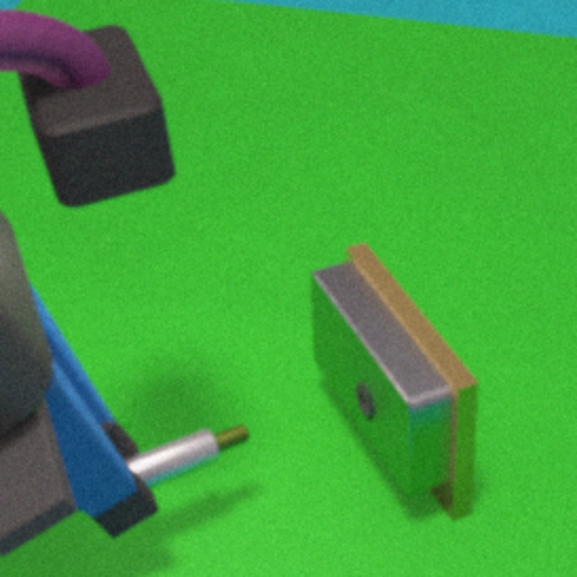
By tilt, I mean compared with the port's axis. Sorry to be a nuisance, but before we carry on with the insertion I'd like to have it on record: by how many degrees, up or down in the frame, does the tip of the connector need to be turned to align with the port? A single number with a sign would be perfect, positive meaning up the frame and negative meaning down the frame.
-3°

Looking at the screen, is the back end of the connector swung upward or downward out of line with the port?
downward

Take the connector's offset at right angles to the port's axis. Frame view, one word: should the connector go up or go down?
down

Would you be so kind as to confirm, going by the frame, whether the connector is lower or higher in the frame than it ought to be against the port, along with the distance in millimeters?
Higher, 2 mm

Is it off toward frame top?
Yes
